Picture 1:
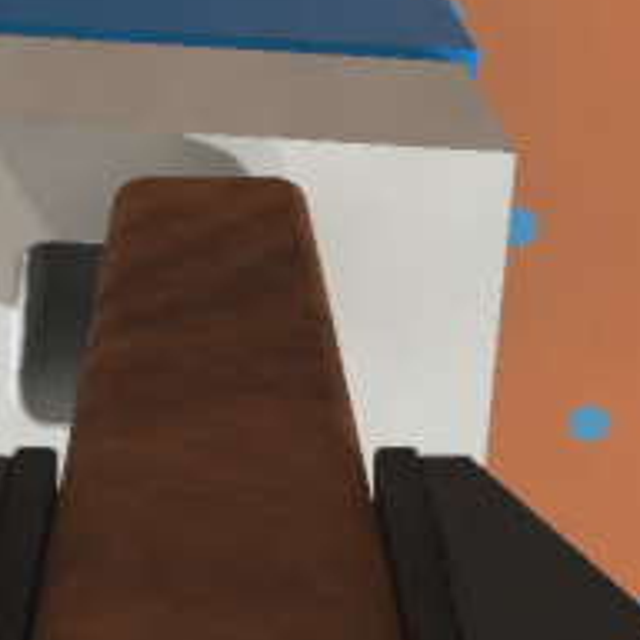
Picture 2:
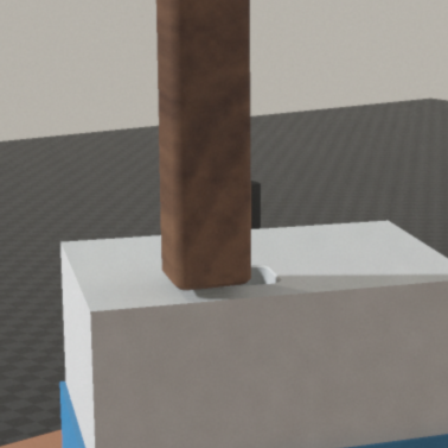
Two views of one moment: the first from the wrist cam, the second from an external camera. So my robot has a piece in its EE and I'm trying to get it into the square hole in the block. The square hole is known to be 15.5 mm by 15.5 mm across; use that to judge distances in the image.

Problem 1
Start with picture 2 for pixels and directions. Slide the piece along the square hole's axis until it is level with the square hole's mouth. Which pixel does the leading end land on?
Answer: [206, 287]

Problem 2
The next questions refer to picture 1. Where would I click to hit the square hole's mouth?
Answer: [111, 337]

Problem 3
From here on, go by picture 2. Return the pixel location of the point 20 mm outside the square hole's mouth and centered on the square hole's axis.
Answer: [235, 180]

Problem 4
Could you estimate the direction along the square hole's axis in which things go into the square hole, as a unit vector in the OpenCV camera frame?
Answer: [-0.02, 0.98, 0.18]

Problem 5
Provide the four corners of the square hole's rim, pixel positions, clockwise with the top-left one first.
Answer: [191, 270], [264, 264], [282, 282], [205, 288]

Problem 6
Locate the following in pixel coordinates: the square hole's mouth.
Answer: [236, 276]

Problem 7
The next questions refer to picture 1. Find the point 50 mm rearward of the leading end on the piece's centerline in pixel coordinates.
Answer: [213, 519]

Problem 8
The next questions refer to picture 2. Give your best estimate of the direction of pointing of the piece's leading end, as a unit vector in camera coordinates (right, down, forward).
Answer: [-0.04, 0.97, 0.22]

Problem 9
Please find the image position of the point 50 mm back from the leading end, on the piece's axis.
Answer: [203, 27]

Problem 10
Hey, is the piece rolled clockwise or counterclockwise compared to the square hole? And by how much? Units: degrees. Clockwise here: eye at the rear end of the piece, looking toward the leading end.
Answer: counterclockwise, 4 degrees

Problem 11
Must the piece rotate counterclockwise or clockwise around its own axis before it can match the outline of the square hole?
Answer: clockwise

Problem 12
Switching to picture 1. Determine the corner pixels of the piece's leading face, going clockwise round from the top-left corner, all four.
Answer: [123, 186], [295, 185], [294, 350], [125, 350]

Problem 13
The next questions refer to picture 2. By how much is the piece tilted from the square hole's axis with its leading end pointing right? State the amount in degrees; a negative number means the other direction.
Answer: 0

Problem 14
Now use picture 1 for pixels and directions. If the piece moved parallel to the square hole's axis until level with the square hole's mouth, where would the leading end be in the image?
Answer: [210, 261]

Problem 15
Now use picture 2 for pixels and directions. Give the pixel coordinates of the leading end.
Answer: [206, 278]

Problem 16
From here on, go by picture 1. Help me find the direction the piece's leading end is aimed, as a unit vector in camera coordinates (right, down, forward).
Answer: [-0.01, -0.19, 0.98]

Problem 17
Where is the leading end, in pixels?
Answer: [209, 269]

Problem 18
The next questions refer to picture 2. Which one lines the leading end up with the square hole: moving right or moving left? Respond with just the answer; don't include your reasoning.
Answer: right

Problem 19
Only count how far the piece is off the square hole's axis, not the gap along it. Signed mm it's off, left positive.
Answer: 6 mm

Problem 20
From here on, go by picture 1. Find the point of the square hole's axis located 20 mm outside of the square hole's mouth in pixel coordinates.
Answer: [97, 436]

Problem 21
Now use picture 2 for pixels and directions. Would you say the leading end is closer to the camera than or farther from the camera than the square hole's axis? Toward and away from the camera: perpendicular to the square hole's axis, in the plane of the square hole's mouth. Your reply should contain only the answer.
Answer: closer
